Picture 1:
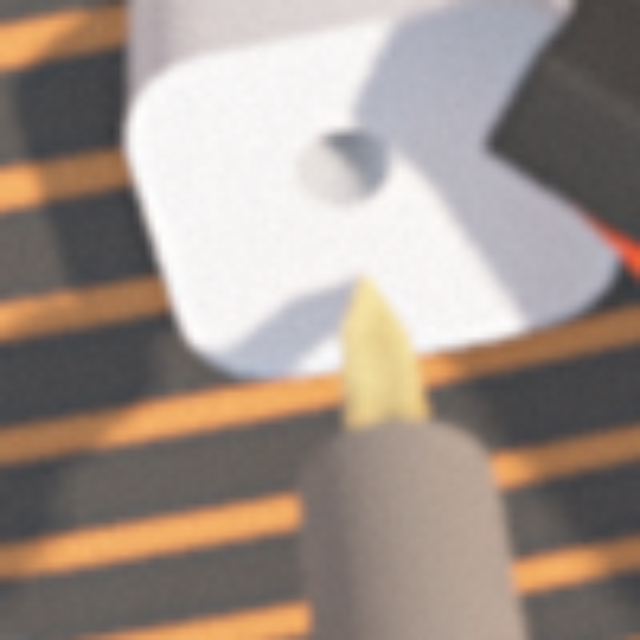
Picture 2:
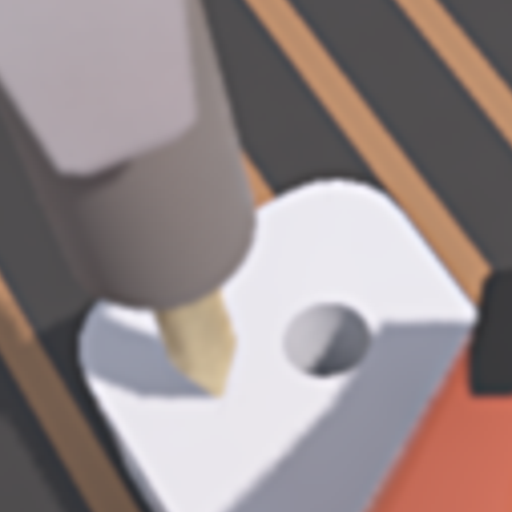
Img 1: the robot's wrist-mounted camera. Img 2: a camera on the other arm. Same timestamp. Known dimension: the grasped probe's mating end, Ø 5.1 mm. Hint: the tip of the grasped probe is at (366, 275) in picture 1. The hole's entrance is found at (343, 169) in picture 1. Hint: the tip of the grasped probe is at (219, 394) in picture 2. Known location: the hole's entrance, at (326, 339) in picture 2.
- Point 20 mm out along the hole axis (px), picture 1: (364, 351)
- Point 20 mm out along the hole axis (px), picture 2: (292, 193)
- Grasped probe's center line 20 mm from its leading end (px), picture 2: (170, 255)
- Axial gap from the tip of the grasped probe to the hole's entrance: 0.2 mm
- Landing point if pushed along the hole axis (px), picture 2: (220, 395)
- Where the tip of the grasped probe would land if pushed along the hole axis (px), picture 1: (366, 273)
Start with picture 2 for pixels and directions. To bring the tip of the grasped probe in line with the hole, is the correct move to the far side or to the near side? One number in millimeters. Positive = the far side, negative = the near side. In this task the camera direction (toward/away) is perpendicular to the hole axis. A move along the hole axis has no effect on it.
2.1
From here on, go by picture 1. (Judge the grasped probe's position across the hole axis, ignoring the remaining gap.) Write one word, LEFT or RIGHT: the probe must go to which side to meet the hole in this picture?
LEFT
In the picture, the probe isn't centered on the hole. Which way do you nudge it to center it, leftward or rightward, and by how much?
Leftward, 0.7 mm
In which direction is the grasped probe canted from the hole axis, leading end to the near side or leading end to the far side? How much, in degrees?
0°
